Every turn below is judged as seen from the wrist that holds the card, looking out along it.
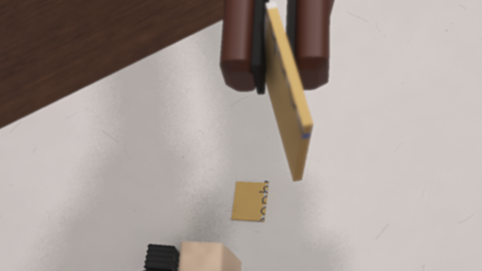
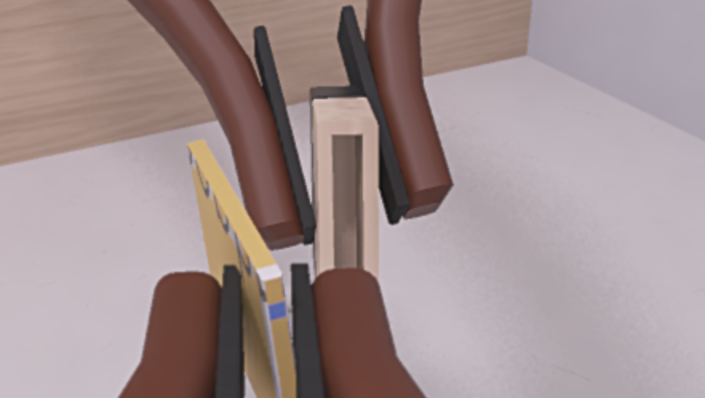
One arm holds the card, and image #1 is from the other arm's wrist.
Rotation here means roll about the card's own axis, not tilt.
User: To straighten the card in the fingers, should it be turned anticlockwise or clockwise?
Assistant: Clockwise
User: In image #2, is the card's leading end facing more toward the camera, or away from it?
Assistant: Away
